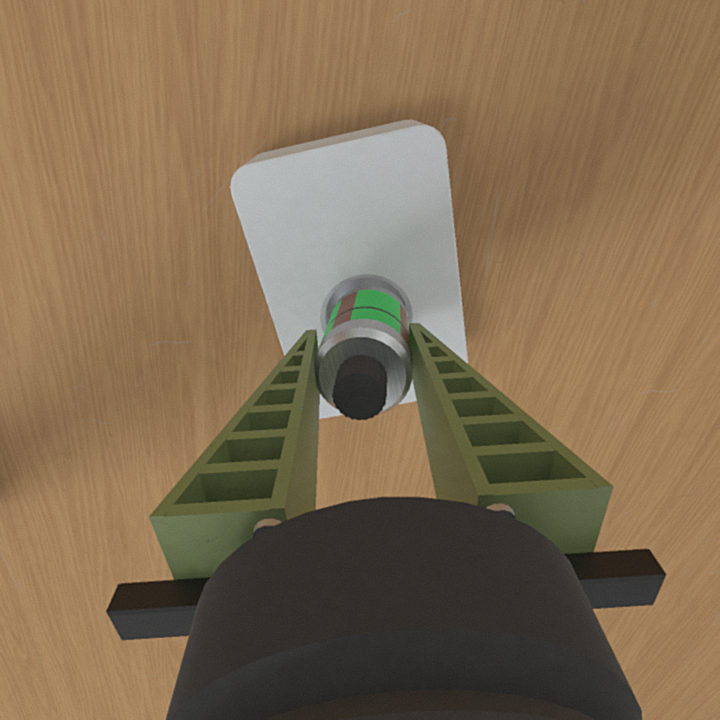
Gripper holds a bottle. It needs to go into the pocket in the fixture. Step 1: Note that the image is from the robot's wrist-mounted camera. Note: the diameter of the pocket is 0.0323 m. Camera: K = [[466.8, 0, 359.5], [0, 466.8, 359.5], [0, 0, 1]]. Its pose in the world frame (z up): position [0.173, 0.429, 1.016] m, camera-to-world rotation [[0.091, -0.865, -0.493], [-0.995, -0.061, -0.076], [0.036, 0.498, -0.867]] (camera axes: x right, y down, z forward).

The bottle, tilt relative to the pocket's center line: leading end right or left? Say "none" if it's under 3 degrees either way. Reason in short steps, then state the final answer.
Leading end at [370, 321]
50 mm back along its center line: [361, 381]
If it were straight, that would be at [379, 394]
The difference has a component of 16.2 px left
At about 3.43 px/mm, that's 16.2 / 3.43 = 4.7 mm
Its tail end leans asin(4.7 / 50) = 5° that way, so its leading end points right
=> Right

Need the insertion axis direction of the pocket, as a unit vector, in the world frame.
[0.00, 0.00, -1.00]

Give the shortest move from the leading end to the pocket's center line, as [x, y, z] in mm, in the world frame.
[-0.2, 1.3, 0.0]

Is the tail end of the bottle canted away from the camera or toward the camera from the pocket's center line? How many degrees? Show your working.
Leading end at [370, 321]
50 mm back along its center line: [361, 381]
If it were straight, that would be at [379, 394]
The difference has a component of 13.9 px toward the camera
At about 2.86 px/mm, that's 13.9 / 2.86 = 4.9 mm
Its tail end leans asin(4.9 / 50) = 6° that way, so its leading end points away from the camera
=> Toward, 6 degrees

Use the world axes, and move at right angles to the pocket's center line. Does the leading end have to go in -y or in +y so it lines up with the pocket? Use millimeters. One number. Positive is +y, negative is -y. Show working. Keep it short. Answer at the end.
Move right ≈ -1.3 mm, along [0.21, -0.98, 0.00]
Move away from the camera ≈ -0.1 mm, along [-0.98, -0.21, 0.00]
y: -1.3 × -0.98 + -0.1 × -0.21 = 1.3 mm
=> 1.3

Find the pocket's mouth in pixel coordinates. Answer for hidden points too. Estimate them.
[366, 318]

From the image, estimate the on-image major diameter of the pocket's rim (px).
82 px

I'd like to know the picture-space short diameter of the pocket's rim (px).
74 px

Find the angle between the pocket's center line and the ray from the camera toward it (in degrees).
25 degrees

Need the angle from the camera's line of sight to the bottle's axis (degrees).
20 degrees

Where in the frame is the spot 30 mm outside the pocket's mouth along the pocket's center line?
[370, 355]

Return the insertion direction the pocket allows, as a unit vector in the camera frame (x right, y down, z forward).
[-0.04, -0.50, 0.87]

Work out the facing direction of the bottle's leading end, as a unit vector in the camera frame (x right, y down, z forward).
[0.07, -0.42, 0.90]

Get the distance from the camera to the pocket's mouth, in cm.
18.4 cm

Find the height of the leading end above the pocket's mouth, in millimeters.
3.5 mm

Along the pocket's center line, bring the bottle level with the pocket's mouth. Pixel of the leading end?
[369, 318]
